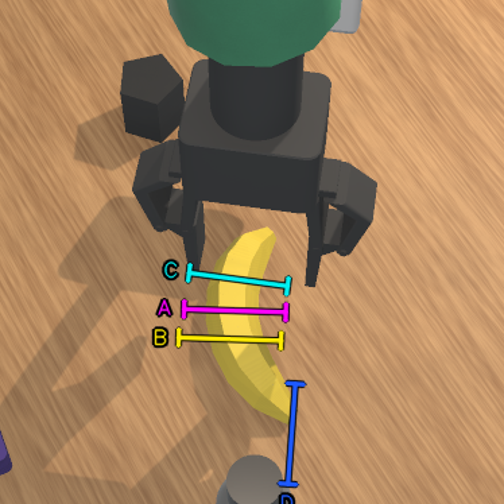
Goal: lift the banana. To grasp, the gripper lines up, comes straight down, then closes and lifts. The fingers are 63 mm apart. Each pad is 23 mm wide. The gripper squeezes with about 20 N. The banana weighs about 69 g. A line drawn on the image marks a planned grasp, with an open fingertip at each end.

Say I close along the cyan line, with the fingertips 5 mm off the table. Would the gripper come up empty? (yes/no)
no
